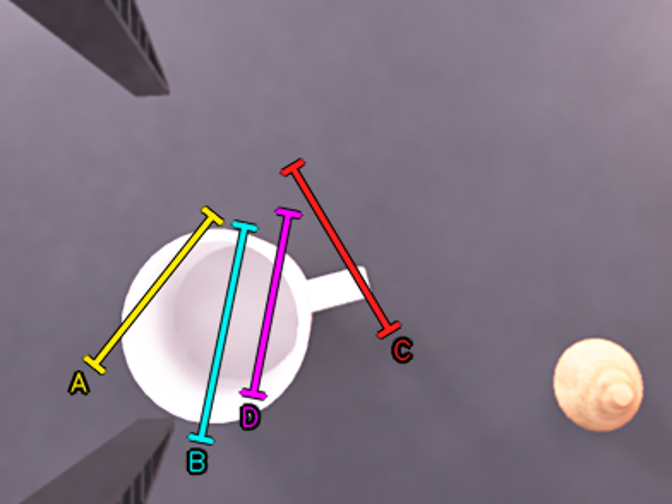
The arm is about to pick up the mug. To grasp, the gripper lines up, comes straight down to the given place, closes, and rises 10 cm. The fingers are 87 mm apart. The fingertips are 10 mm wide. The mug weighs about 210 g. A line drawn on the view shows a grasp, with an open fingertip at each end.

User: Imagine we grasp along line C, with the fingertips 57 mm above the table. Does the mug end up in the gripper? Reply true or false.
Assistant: true
